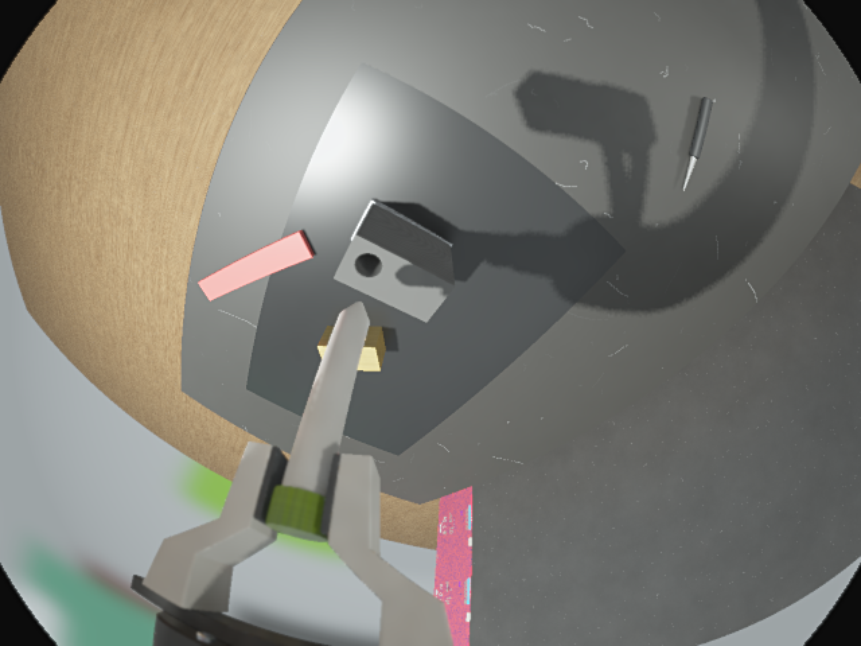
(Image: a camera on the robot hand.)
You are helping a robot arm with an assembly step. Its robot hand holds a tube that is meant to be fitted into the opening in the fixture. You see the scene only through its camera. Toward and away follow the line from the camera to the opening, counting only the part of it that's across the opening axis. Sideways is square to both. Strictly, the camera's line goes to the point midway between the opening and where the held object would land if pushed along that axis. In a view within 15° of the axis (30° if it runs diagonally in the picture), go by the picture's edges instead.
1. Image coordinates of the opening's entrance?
[368, 265]

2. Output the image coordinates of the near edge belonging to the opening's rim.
[372, 254]

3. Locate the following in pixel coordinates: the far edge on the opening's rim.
[364, 277]

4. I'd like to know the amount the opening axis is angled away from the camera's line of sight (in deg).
31.3

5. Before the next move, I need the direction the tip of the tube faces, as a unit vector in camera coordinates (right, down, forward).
[0.02, -0.63, 0.78]

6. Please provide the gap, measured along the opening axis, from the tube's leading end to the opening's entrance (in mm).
29

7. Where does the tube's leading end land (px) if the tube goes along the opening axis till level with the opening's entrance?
[369, 273]

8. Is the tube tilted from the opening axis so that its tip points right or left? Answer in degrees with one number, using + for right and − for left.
1.4

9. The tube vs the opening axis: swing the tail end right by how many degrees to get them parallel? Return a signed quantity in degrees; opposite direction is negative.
1.4

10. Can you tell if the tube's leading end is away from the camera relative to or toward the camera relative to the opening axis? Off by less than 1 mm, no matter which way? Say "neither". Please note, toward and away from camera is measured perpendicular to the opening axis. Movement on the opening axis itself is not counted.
Away
